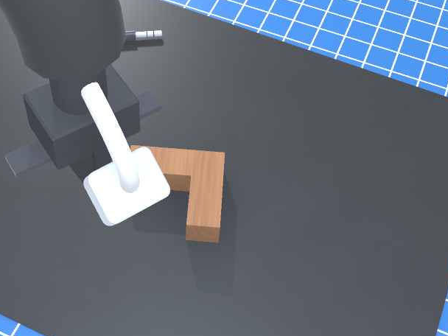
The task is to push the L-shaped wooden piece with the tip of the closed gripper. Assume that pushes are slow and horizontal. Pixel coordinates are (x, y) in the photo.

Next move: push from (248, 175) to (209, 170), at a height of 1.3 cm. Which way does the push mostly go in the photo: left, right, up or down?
left

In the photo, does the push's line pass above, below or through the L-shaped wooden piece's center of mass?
Above it

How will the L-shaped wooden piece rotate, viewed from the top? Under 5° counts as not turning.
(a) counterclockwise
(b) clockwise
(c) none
a
